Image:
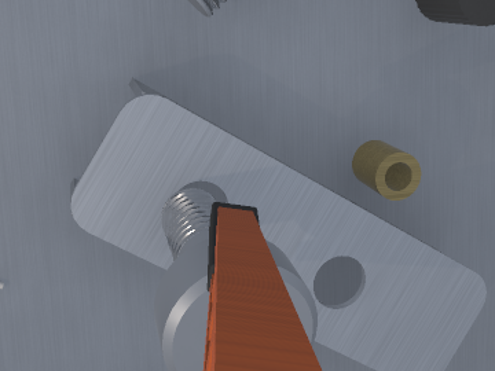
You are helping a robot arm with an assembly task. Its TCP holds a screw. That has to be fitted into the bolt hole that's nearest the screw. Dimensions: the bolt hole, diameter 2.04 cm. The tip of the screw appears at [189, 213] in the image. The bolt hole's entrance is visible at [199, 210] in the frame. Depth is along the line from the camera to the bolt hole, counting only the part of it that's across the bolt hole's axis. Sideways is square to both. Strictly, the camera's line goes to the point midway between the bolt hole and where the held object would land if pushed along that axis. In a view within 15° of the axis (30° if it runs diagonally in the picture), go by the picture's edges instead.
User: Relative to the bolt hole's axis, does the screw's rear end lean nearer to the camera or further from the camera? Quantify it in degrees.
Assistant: further, 6°
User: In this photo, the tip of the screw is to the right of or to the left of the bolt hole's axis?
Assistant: left
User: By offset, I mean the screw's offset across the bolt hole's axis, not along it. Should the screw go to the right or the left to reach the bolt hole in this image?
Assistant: The right
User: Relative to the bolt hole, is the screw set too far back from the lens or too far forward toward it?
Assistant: Too far forward toward the lens, 2.1 mm.
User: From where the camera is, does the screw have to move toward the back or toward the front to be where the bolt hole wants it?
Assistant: back
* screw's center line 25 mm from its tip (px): [206, 252]
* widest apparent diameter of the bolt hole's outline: 61 px
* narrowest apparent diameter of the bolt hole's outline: 56 px
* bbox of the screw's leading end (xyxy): [162, 188, 216, 238]
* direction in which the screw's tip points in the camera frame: [-0.22, -0.26, 0.94]
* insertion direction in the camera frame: [-0.21, -0.15, 0.97]
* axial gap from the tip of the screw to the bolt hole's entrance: 3.4 mm
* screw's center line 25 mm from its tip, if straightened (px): [206, 244]
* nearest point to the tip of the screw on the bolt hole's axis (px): [201, 213]
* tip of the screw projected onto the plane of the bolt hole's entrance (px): [187, 210]
